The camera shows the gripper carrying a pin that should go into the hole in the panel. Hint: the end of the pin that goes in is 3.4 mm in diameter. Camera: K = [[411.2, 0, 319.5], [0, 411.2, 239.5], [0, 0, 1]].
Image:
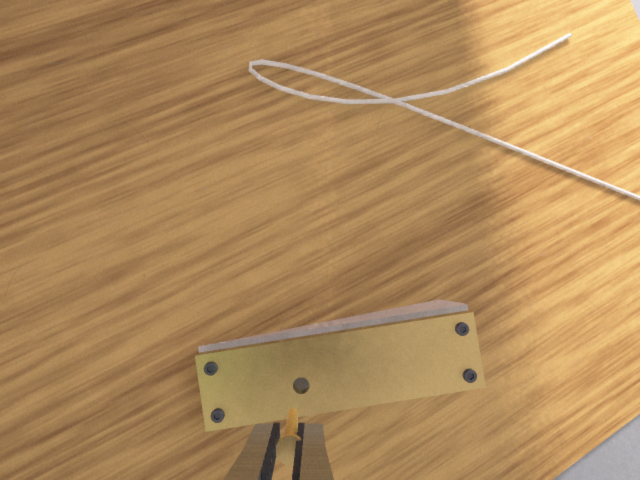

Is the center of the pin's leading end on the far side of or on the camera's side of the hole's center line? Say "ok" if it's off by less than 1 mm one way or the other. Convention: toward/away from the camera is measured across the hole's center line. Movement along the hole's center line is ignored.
ok

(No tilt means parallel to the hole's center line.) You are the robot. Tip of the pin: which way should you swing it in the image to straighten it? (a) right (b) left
a

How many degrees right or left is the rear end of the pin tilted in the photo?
2° right.

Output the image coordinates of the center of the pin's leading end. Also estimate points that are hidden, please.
(293, 407)

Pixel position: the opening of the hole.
(301, 385)

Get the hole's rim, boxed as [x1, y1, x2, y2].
[292, 377, 309, 394]

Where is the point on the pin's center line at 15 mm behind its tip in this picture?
(291, 426)

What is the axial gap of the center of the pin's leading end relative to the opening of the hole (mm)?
21

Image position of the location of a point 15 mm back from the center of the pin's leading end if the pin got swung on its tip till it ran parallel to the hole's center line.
(290, 426)

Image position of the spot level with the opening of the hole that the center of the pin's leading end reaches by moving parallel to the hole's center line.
(296, 386)
